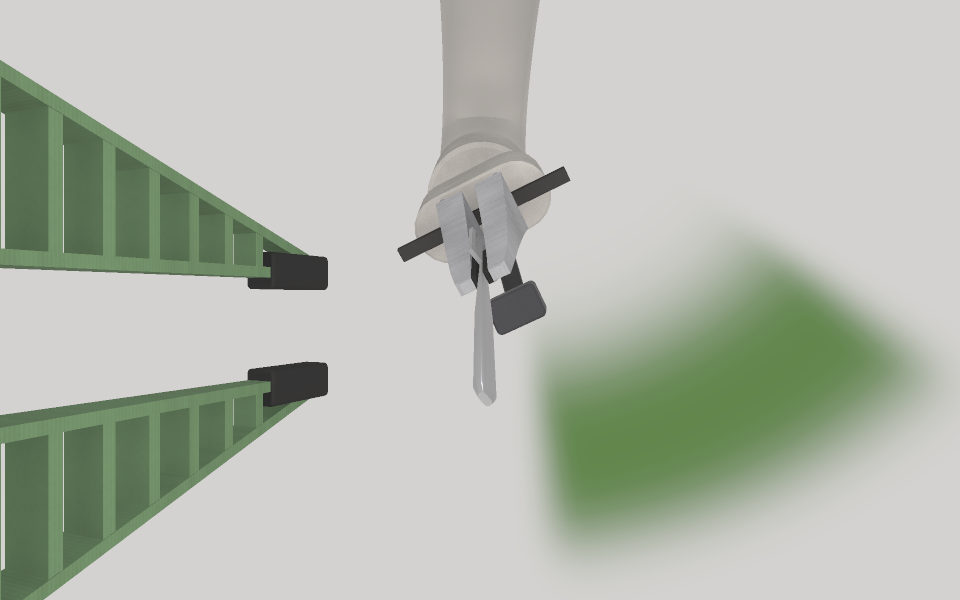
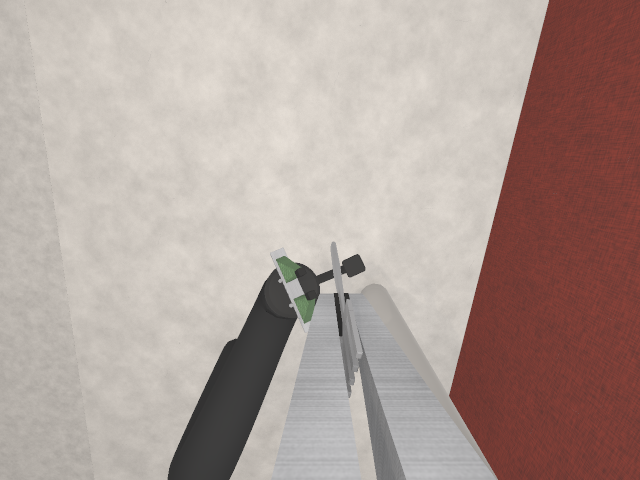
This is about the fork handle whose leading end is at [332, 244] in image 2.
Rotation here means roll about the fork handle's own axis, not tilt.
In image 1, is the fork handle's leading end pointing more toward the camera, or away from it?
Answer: toward
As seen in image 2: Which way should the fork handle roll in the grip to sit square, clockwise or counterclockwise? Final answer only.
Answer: counterclockwise
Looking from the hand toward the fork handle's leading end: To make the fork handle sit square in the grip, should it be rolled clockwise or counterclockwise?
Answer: counterclockwise
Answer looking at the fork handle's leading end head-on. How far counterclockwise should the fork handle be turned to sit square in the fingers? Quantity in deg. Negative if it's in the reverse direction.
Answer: -12
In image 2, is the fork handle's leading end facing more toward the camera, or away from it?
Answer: away
